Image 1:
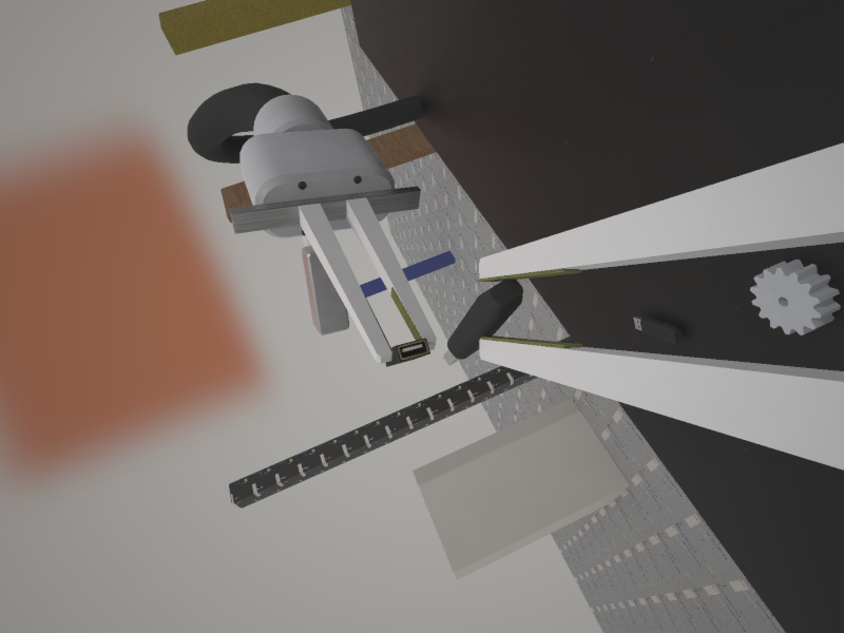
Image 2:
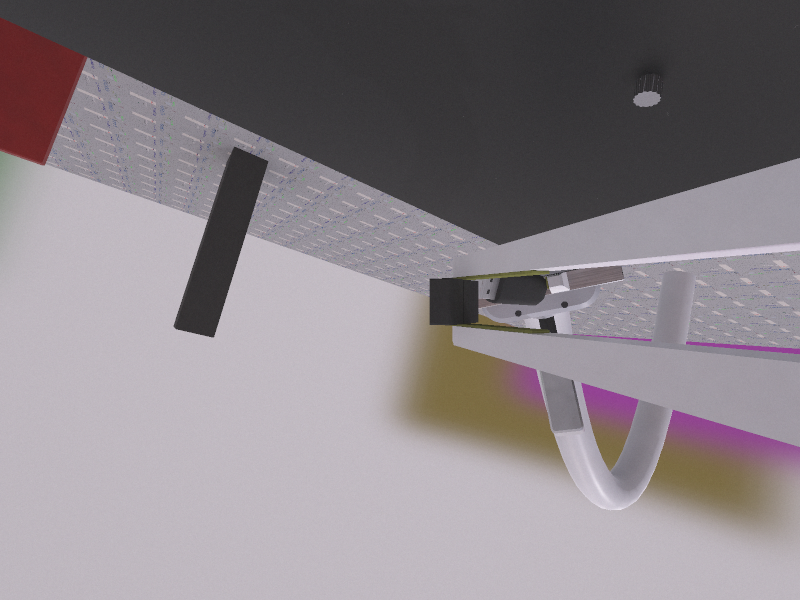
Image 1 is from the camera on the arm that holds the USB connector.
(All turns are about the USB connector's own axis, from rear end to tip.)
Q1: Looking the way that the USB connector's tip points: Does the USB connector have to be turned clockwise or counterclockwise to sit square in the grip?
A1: Clockwise
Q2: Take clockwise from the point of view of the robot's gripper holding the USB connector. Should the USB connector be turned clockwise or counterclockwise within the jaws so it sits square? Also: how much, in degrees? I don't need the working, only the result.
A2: 31° clockwise
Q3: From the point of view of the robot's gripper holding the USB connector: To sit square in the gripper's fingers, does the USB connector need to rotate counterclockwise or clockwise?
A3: Clockwise
